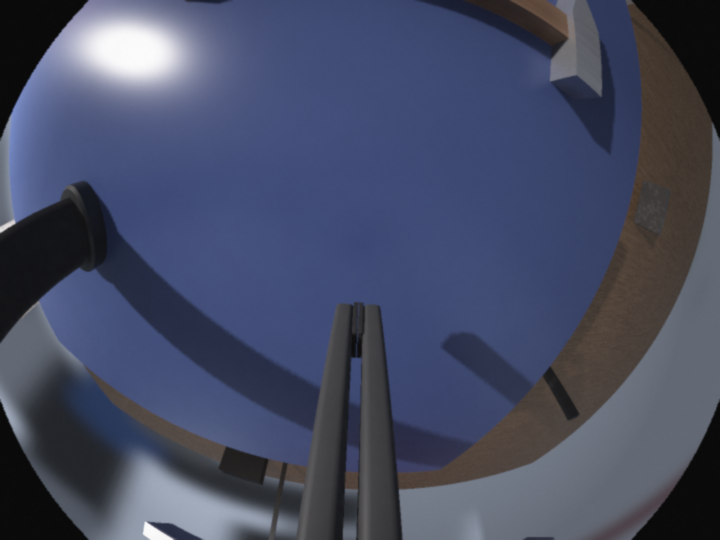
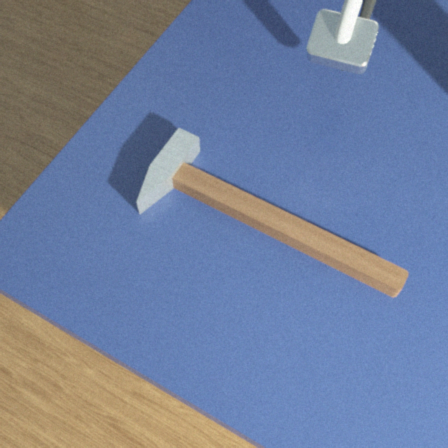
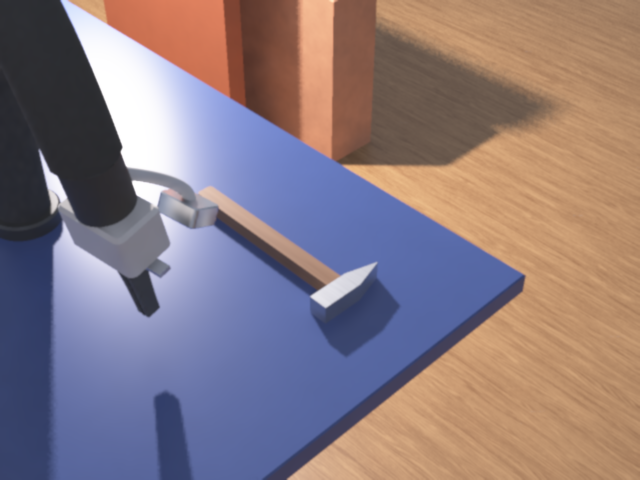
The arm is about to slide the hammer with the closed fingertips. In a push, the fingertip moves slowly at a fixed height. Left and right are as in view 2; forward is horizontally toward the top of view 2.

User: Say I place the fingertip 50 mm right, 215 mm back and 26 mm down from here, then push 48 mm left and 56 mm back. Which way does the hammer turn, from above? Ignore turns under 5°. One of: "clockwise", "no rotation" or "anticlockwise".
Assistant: clockwise
